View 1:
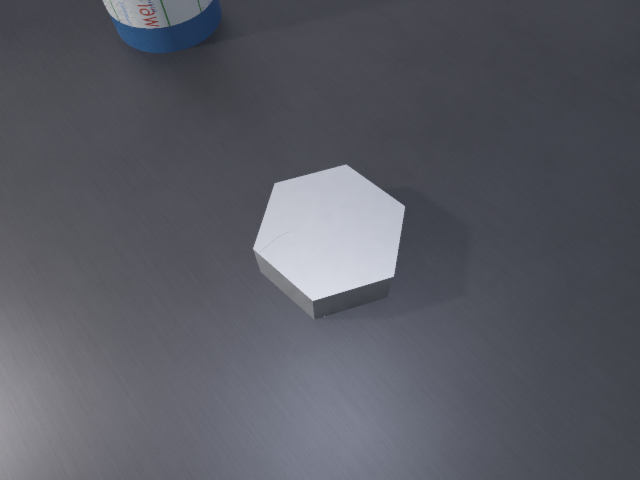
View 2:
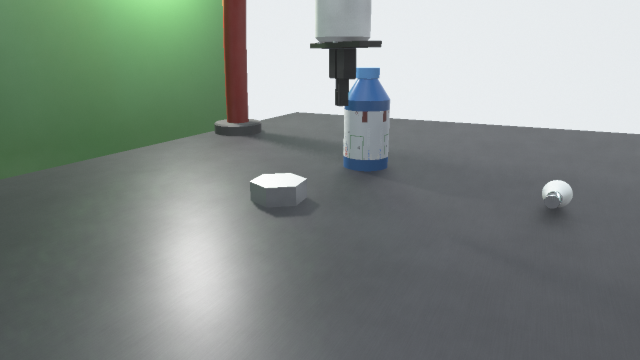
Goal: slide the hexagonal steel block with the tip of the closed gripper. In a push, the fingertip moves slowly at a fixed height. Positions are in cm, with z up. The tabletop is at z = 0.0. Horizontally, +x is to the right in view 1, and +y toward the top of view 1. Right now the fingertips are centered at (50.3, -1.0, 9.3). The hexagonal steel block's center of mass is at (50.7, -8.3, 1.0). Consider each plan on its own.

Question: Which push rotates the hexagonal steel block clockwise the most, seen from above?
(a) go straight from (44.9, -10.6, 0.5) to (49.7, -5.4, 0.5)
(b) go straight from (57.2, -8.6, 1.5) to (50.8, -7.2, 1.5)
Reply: (a)

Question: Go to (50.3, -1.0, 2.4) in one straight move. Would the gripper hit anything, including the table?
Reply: No.

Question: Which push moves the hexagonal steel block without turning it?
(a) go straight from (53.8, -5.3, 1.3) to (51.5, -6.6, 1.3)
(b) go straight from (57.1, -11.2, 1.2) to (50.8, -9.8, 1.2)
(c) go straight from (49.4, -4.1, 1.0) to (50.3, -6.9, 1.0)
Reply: (c)

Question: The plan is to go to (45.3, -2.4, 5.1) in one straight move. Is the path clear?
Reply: Yes

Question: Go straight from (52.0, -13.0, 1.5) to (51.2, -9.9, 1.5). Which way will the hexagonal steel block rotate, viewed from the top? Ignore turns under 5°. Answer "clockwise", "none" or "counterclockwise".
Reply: none

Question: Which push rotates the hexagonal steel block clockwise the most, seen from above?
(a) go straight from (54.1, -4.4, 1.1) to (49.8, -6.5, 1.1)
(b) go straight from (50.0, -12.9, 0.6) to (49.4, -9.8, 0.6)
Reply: (b)

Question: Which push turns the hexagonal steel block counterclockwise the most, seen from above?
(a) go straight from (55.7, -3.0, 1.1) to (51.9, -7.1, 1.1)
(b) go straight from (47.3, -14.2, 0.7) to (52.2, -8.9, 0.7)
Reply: (b)

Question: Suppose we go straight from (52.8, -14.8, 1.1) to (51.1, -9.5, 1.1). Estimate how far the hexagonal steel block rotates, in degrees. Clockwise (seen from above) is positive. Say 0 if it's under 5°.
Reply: 0

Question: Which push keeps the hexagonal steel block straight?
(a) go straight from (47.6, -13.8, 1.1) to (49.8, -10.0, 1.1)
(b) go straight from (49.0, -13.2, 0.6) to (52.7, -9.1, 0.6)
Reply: (a)

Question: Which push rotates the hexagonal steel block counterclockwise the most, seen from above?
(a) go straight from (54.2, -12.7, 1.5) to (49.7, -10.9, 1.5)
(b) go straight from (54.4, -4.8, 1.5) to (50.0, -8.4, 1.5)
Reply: (b)
